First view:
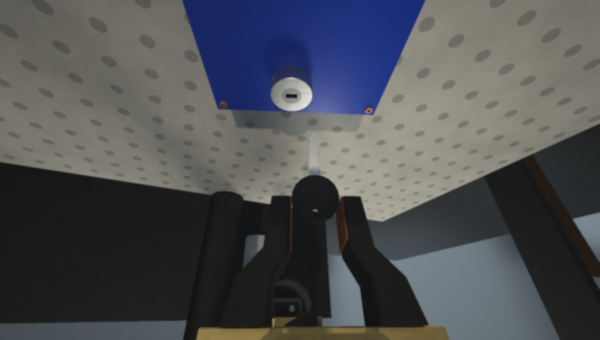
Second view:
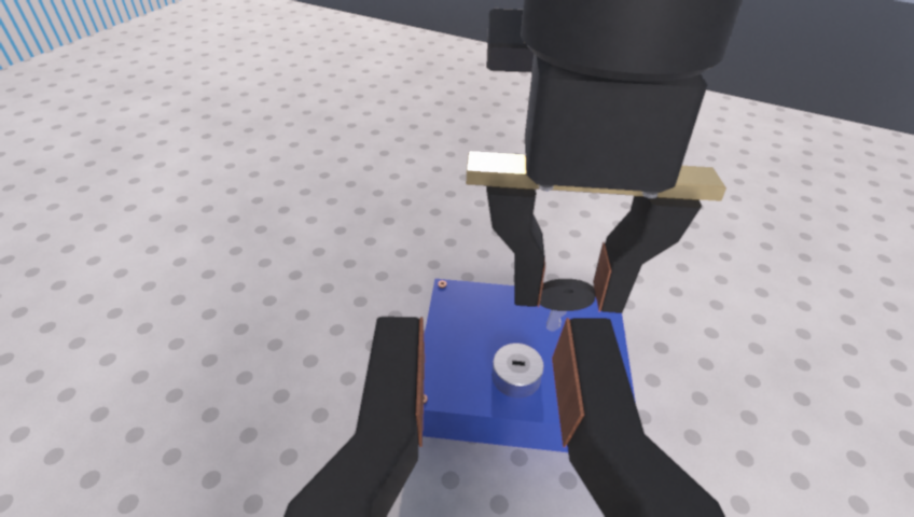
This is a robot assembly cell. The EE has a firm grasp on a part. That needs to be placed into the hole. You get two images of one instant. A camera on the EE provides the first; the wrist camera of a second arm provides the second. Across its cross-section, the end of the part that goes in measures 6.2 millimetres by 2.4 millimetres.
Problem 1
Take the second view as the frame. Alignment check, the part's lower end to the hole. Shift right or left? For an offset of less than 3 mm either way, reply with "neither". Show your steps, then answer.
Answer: Tip at (551, 328), hole at (518, 363)
Gap along the axis ≈ 29.7 mm
Pushed straight in, it lands at (543, 364)
Its miss has a component of 24.8 px right
Scale that way ≈ 1.96 px/mm
Offset = 24.8 / 1.96 = 12.7 mm
Answer: Left
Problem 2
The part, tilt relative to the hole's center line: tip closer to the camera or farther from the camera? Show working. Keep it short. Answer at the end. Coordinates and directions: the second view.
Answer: Tip at (551, 328)
30 mm back along its center line: (562, 301)
If it were straight, that would be at (561, 285)
The difference has a component of 13.7 px closer to the camera
At about 1.65 px/mm, that's 13.7 / 1.65 = 8.3 mm
Its rear end leans asin(8.3 / 30) = 16° that way, so its tip points farther from the camera
Answer: Farther
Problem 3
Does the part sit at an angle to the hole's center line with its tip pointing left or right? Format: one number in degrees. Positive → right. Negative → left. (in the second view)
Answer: -3
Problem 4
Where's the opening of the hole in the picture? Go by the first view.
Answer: (291, 96)
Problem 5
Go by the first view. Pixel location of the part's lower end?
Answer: (314, 133)
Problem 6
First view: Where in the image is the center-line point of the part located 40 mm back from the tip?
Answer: (315, 206)
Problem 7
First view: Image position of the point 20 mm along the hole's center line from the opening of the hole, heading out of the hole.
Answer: (291, 120)
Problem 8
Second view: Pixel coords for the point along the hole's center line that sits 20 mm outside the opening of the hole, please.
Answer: (522, 339)
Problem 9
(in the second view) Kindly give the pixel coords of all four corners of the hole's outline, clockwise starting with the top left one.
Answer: (511, 360), (525, 361), (525, 366), (511, 365)
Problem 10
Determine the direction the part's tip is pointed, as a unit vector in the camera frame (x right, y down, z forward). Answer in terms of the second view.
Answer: [0.00, 0.50, 0.87]
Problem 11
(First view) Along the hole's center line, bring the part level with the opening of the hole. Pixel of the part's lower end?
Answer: (312, 96)
